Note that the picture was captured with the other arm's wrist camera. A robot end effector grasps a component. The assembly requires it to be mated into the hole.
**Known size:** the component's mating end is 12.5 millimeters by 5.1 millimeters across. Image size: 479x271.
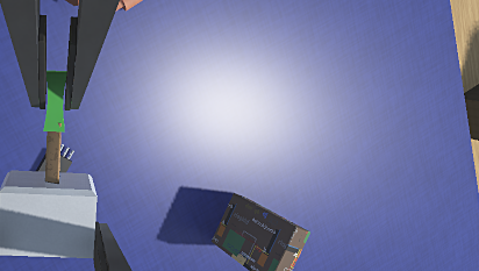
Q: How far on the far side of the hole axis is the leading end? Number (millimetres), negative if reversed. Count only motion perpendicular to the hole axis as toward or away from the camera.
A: -0.1

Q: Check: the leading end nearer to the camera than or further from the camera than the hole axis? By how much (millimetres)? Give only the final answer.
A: nearer, 0.1 mm

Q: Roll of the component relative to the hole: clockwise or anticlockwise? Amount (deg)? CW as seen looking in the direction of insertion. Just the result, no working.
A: 0 degrees
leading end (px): (52, 178)
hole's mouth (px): (52, 179)
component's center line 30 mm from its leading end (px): (55, 97)
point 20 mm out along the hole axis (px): (54, 125)

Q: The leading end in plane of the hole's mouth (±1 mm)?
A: yes
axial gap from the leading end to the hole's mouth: 0.2 mm
